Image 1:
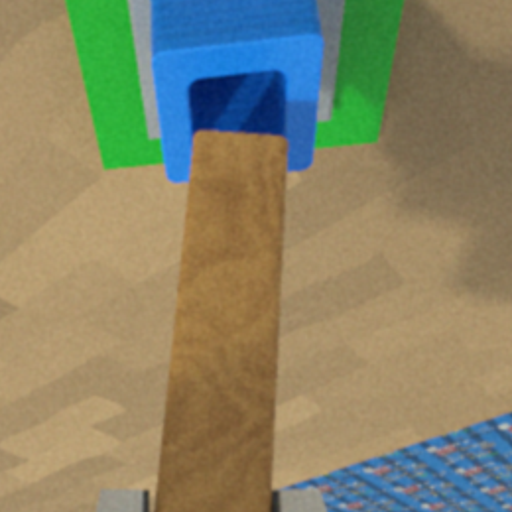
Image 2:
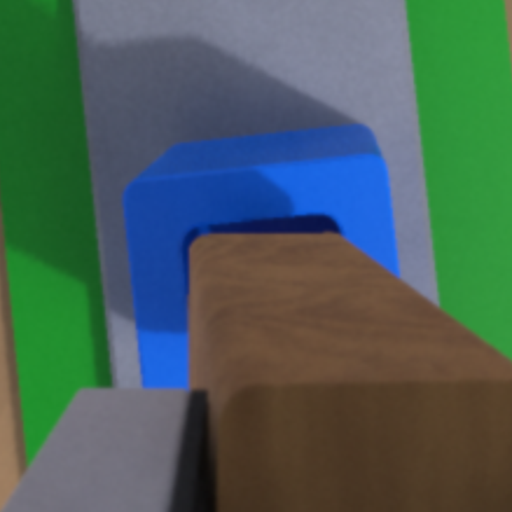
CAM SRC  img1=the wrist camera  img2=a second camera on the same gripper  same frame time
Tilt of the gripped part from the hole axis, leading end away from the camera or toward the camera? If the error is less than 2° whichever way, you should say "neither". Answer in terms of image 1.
Toward
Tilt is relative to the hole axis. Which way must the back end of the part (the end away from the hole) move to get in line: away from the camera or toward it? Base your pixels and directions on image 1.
Toward it
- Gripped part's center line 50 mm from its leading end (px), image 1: (217, 428)
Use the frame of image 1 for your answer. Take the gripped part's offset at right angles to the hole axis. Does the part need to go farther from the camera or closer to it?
Closer to the camera, by 1 mm.
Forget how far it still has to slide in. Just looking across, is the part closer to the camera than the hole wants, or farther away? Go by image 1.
farther away
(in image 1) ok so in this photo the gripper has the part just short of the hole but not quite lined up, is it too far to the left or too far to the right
too far to the left
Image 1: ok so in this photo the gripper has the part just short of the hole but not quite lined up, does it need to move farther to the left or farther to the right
farther to the right
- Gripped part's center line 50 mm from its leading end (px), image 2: (331, 438)
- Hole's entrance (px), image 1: (238, 117)
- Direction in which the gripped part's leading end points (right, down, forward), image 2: [-0.10, 0.10, 0.99]
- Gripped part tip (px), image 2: (270, 316)
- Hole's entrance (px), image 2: (267, 300)
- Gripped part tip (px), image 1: (237, 168)
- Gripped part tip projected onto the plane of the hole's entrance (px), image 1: (233, 121)
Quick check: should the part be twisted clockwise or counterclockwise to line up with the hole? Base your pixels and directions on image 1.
counterclockwise
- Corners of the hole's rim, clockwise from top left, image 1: (187, 81), (287, 70), (284, 150), (193, 159)
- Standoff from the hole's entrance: 11 mm
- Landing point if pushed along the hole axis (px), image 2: (274, 292)
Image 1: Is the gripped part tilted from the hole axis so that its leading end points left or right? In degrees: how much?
Right, 7°
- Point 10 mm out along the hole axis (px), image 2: (263, 321)
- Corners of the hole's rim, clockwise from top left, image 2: (178, 228), (338, 211), (356, 373), (195, 390)
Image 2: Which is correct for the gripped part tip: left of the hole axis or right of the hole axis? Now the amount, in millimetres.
Right, 1 mm
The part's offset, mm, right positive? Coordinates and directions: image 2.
1 mm
